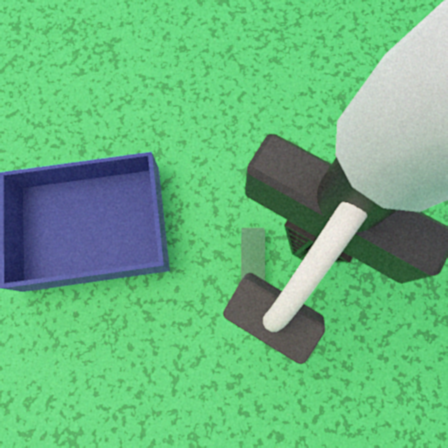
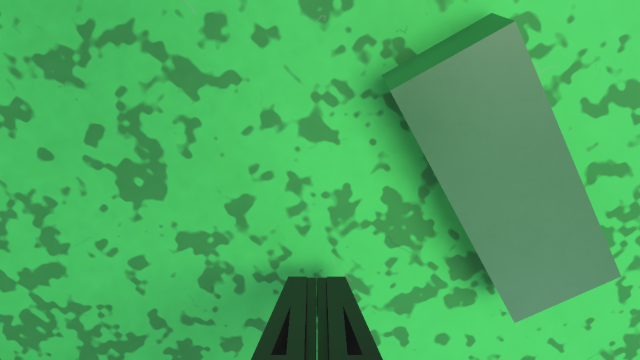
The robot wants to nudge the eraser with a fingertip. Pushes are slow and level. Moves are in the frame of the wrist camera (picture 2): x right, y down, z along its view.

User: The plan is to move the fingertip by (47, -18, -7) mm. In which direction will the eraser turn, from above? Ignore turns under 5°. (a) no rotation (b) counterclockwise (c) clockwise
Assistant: b

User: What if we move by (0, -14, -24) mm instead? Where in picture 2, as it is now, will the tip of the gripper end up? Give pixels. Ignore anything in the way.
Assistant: (315, 244)

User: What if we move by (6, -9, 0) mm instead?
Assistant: (342, 253)

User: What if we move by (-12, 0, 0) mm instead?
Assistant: (264, 295)
